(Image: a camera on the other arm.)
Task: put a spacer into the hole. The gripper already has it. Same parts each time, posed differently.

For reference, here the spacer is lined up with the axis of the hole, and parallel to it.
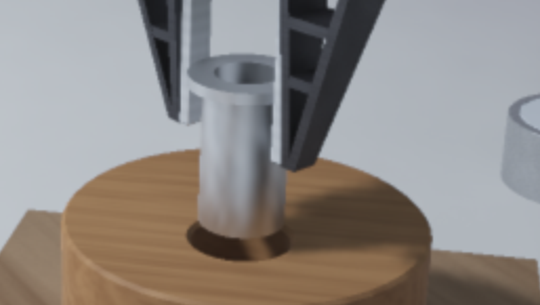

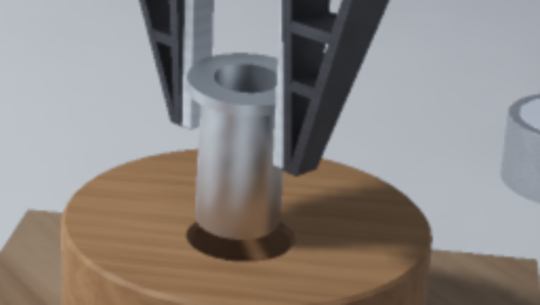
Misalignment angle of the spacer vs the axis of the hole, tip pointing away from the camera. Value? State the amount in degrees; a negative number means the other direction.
6
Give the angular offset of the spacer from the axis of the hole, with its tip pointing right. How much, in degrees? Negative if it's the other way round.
-2
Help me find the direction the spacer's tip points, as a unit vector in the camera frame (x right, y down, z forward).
[-0.01, 0.88, 0.47]

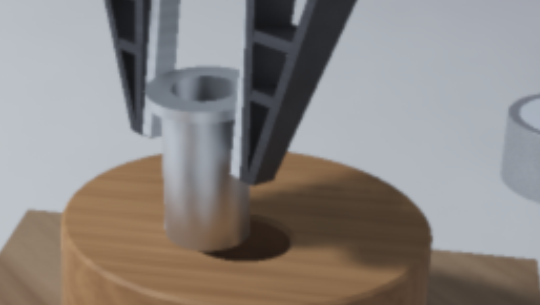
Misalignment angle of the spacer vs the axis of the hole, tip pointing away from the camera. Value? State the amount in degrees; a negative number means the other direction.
3
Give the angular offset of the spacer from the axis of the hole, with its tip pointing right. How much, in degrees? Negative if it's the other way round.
3
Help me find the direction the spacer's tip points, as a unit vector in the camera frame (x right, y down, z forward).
[0.06, 0.91, 0.41]

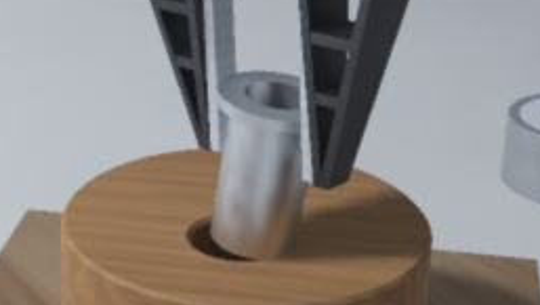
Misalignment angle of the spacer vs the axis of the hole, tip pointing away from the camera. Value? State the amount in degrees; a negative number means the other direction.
3
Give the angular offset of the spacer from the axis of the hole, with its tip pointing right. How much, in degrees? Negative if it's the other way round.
-6
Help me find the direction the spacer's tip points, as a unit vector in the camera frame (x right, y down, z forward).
[-0.10, 0.90, 0.43]

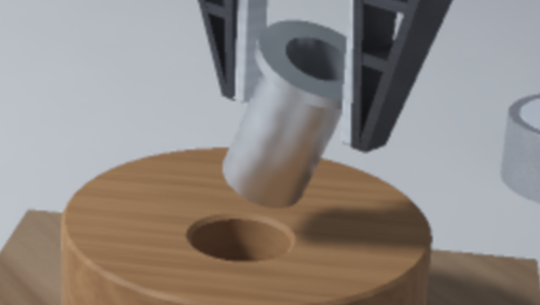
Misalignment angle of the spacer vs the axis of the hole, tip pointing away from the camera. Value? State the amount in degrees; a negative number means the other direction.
17
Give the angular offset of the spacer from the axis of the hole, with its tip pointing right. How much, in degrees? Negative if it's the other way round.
-17
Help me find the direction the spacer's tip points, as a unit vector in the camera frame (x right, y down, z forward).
[-0.25, 0.74, 0.63]

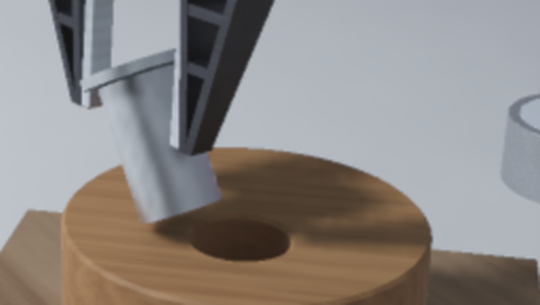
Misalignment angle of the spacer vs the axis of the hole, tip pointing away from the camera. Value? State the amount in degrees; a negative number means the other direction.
-22
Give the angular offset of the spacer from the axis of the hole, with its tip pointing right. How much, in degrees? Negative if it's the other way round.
20
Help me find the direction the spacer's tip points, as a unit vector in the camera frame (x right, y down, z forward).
[0.31, 0.95, -0.03]
